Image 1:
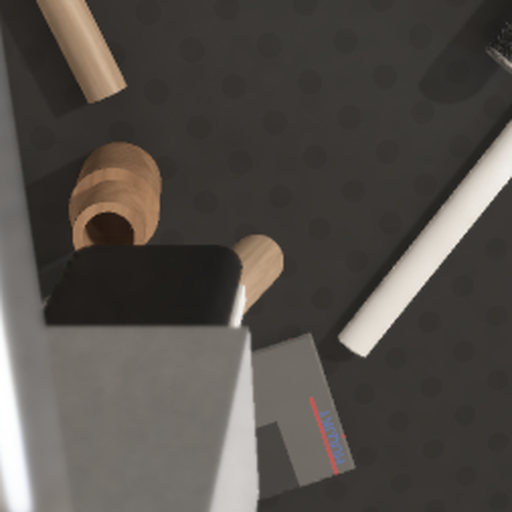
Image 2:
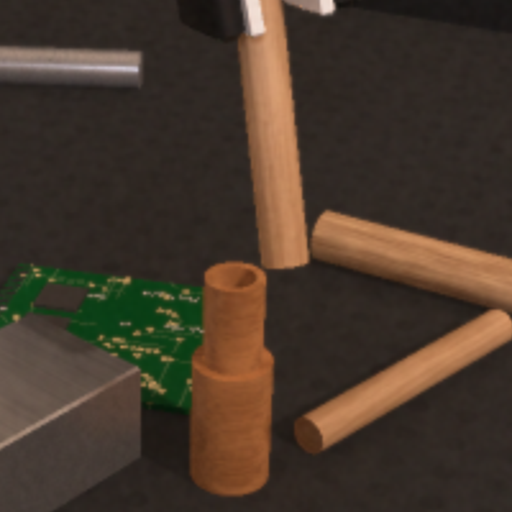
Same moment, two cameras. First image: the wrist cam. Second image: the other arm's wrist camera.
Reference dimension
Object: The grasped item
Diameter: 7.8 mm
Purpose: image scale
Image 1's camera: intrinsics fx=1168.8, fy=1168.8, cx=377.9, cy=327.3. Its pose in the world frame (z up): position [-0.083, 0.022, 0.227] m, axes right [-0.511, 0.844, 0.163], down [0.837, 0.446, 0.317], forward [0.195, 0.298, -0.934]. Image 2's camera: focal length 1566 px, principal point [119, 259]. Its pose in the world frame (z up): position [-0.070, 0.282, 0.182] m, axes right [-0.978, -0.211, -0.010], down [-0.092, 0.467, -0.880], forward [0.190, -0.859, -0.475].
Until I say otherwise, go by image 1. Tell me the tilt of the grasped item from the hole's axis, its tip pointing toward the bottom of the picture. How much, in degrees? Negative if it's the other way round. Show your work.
Tip at [258, 259]
10 mm back along its center line: [239, 278]
If it were straight, that would be at [263, 278]
The difference has a component of 0.2 px toward the bottom of the picture
At about 6.8 px/mm, that's 0.2 / 6.8 = 0.0 mm
Its rear end leans asin(0.0 / 10) = 0° that way
=> 0
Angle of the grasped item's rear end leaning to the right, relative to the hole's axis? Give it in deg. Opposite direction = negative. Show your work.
Tip at [258, 259]
10 mm back along its center line: [239, 278]
If it were straight, that would be at [263, 278]
The difference has a component of 23.8 px to the left
At about 7.1 px/mm, that's 23.8 / 7.1 = 3.4 mm
Its rear end leans asin(3.4 / 10) = 20° that way, so its tip points to the right
=> -20
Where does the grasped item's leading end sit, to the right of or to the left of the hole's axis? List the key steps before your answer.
Tip at [258, 259], hole at [108, 236]
Gap along the axis ≈ 14.4 mm
Pushed straight in, it lands at [252, 236]
Its miss has a component of 143.3 px to the right
Scale that way ≈ 6.36 px/mm
Offset = 143.3 / 6.36 = 22.5 mm
=> Right
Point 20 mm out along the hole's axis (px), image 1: [101, 271]
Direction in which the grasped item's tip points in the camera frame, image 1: [0.18, -0.32, 0.93]
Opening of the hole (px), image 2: [235, 277]
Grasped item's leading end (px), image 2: [285, 263]
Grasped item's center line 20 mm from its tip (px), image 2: [272, 143]
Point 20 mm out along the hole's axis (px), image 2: [237, 177]
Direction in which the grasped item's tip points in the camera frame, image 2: [0.12, 0.98, 0.17]
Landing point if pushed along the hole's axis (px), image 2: [282, 338]
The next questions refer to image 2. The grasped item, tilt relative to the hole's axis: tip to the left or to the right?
Right
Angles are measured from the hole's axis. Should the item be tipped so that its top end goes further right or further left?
right
